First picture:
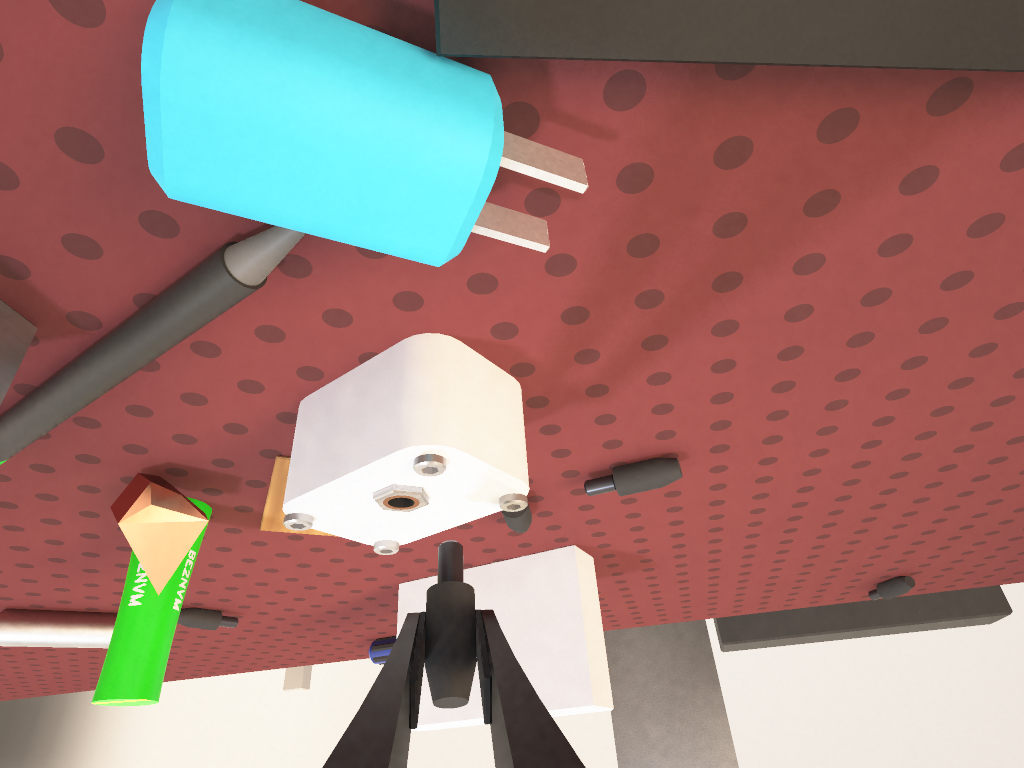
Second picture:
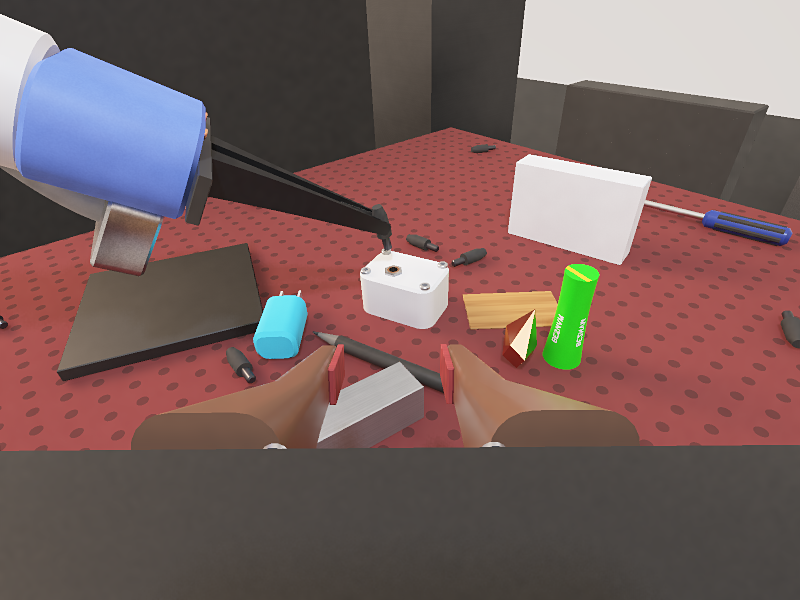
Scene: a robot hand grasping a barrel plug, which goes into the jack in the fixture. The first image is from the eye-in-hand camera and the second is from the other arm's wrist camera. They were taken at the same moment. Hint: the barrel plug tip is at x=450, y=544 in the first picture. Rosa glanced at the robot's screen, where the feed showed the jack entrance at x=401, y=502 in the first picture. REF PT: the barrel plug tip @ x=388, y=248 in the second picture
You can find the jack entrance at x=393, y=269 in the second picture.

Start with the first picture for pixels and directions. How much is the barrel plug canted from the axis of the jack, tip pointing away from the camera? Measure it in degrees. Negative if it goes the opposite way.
10.9
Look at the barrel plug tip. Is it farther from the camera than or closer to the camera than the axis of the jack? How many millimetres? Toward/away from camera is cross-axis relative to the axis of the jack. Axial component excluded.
Farther, 0.3 mm
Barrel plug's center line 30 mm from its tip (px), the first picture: x=450, y=690
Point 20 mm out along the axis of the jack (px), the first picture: x=397, y=593
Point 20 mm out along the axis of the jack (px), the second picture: x=391, y=243
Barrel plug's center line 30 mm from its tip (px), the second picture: x=377, y=209
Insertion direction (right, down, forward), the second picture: [0.04, 0.81, 0.59]
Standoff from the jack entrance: 9.8 mm
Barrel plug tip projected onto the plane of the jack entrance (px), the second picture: x=389, y=261
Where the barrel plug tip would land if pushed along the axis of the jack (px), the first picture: x=450, y=502
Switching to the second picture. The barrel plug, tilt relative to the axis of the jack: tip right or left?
Right
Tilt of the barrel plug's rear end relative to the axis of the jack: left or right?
Left
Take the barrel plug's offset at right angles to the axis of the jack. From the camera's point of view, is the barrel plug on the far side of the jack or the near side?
The far side
